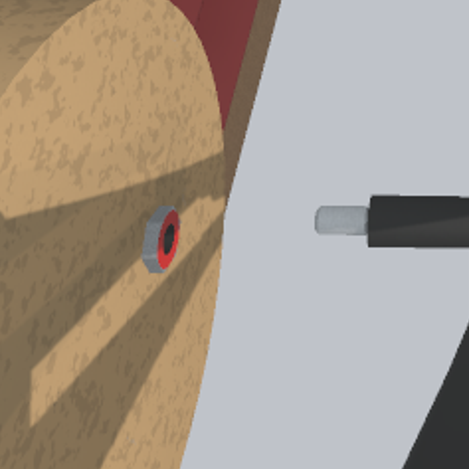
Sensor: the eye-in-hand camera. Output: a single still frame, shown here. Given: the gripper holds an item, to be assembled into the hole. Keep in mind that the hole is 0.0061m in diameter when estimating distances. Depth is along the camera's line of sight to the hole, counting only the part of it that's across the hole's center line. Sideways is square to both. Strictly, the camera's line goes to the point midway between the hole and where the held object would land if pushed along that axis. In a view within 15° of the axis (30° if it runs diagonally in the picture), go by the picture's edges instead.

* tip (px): [316, 219]
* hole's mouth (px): [168, 239]
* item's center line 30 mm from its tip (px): [463, 222]
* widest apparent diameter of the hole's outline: 32 px
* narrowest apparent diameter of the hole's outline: 10 px
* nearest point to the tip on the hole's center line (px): [320, 241]
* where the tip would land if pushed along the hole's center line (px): [159, 217]

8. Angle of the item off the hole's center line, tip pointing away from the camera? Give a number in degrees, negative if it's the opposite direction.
0

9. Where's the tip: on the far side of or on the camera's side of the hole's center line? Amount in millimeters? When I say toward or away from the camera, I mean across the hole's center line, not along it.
camera's side, 7.1 mm

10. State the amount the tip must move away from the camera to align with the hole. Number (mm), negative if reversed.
7.1
